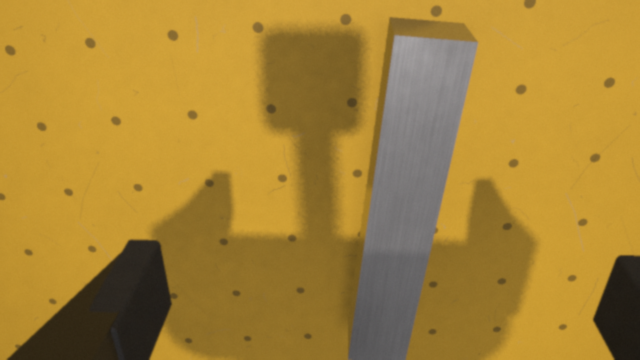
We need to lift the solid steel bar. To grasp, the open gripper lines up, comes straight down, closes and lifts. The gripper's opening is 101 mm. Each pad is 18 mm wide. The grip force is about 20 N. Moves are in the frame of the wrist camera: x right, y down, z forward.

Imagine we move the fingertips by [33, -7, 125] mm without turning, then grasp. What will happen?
It's held firmly, and lifts cleanly.
